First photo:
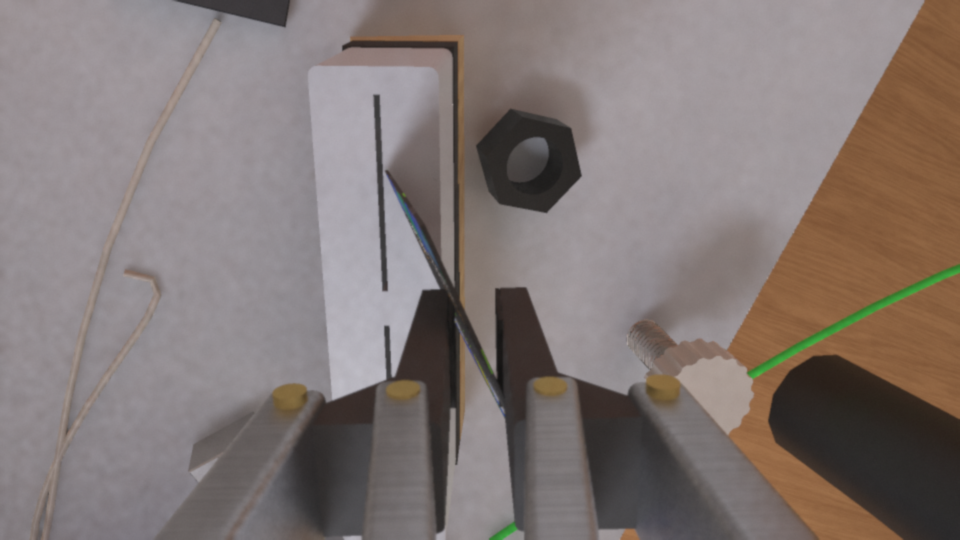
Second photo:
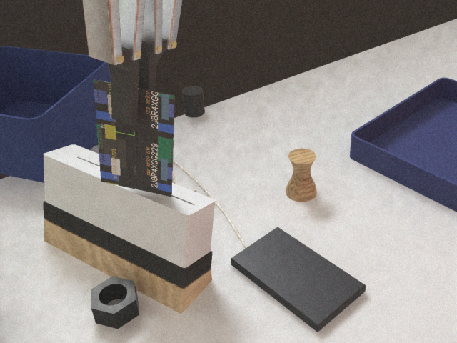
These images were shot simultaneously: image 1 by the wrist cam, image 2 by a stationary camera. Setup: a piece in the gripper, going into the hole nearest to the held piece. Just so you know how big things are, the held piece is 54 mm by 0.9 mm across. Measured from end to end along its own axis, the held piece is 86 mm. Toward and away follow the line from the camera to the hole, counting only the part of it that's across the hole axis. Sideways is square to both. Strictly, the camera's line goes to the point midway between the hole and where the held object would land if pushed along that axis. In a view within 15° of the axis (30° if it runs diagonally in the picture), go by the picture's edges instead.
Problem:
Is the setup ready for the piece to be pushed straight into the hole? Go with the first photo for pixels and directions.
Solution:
Not yet. Swing the piece's back end 9° left and 13° away from the camera, pivoting on its tip. Roll it 23° clockwise, as seen from its back end. Shift the piece 18.2 mm left and 10.7 mm towards the camera. Then push it straight in.

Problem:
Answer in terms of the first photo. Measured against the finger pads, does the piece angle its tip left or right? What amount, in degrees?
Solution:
Left, 10°

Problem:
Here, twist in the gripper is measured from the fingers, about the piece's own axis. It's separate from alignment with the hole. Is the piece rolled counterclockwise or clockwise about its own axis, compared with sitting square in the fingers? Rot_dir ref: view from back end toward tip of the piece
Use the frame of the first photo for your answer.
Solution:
Counterclockwise
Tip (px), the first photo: (427, 259)
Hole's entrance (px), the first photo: (381, 197)
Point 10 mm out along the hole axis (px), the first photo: (374, 209)
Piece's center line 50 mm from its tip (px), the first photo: (456, 309)
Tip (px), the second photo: (136, 189)
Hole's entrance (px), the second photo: (164, 192)
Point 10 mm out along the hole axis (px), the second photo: (165, 180)
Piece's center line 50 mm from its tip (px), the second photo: (134, 133)
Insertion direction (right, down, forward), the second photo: [-0.09, 0.91, 0.40]
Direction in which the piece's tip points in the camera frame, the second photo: [-0.09, 0.77, 0.63]
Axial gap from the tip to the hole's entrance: 1.4 mm
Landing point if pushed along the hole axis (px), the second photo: (136, 190)
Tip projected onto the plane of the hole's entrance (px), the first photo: (428, 257)
